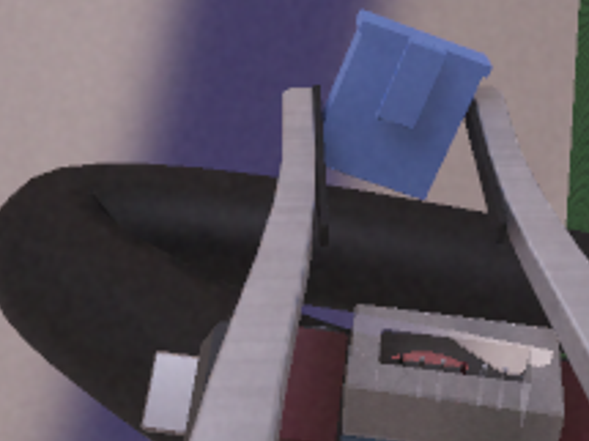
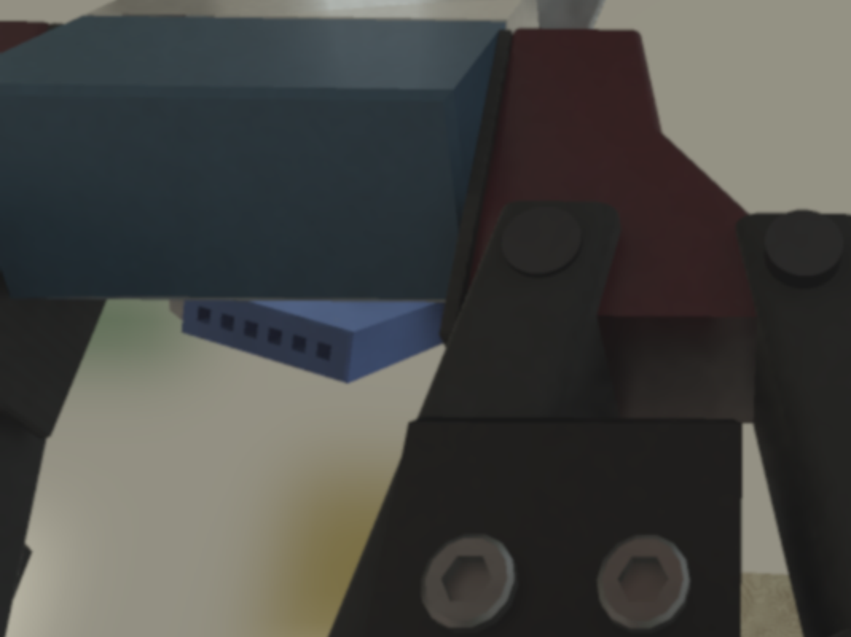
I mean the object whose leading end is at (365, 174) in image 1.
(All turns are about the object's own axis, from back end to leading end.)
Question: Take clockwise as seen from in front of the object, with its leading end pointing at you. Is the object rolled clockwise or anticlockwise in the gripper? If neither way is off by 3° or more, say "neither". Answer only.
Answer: neither
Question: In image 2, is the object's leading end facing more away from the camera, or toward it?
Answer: toward
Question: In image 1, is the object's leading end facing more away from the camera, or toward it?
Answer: away
